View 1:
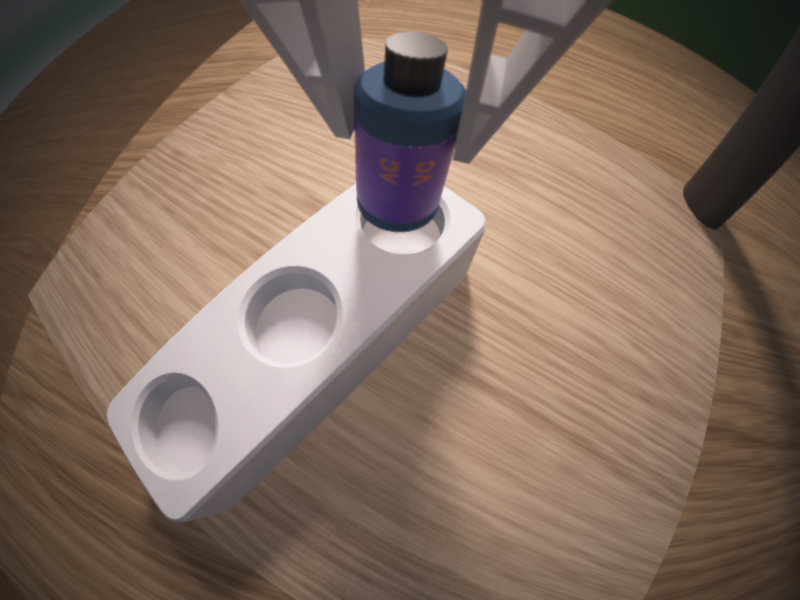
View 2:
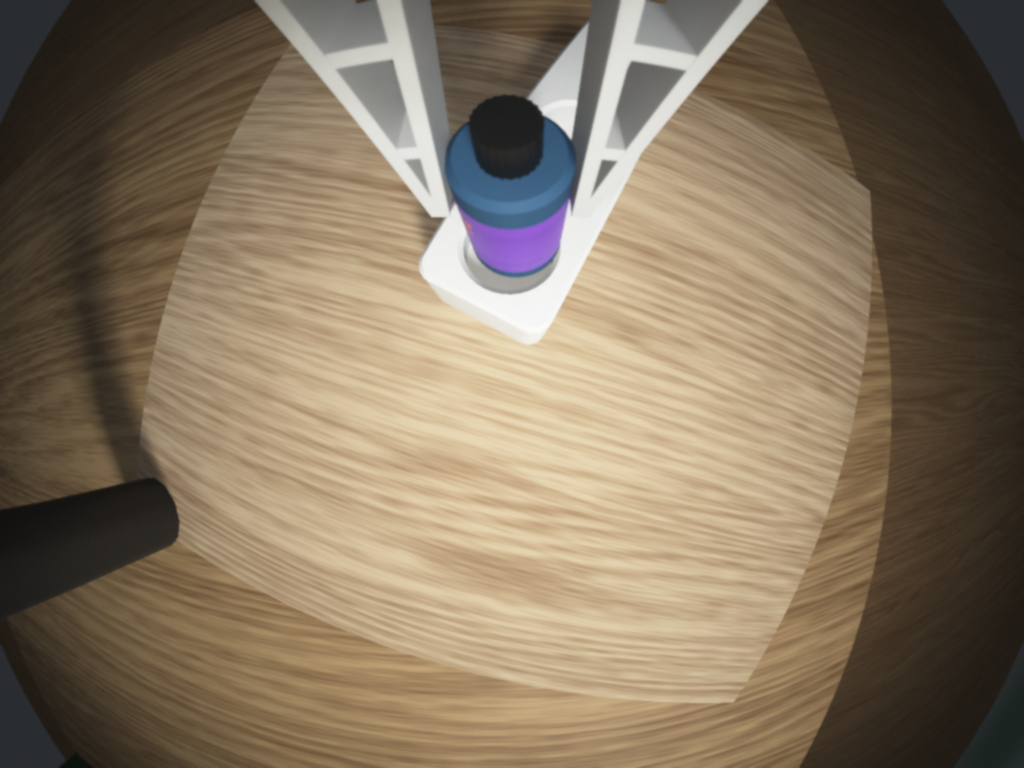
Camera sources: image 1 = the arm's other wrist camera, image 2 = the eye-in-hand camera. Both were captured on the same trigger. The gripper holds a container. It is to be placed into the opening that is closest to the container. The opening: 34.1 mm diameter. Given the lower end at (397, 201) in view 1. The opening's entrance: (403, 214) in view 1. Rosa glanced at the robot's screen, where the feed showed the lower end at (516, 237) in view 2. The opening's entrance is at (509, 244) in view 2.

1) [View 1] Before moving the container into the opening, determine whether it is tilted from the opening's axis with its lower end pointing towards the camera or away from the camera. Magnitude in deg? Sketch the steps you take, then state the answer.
Lower end at (397, 201)
50 mm back along its center line: (410, 92)
If it were straight, that would be at (404, 88)
The difference has a component of 2.6 px towards the camera
At about 1.83 px/mm, that's 2.6 / 1.83 = 1.4 mm
Its upper end leans asin(1.4 / 50) = 2° that way, so its lower end points away from the camera
Answer: 2° away

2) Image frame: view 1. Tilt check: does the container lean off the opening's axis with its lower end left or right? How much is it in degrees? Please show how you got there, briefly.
Lower end at (397, 201)
50 mm back along its center line: (410, 92)
If it were straight, that would be at (404, 88)
The difference has a component of 7.0 px right
At about 3.67 px/mm, that's 7.0 / 3.67 = 1.9 mm
Its upper end leans asin(1.9 / 50) = 2° that way, so its lower end points left
Answer: 2° left

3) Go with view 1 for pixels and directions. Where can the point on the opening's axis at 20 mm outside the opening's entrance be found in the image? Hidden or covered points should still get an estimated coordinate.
(405, 180)

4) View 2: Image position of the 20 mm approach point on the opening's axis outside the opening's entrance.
(508, 223)

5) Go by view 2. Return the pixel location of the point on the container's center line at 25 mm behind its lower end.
(513, 205)

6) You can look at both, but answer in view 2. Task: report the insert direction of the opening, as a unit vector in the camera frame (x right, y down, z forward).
[0.02, 0.00, 1.00]

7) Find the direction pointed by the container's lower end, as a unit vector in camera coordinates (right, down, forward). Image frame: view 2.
[0.06, 0.02, 1.00]

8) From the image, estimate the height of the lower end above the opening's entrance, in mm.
7.3

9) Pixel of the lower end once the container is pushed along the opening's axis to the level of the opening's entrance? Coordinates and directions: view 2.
(515, 244)

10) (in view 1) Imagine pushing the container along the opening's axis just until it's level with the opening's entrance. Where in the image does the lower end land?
(396, 213)
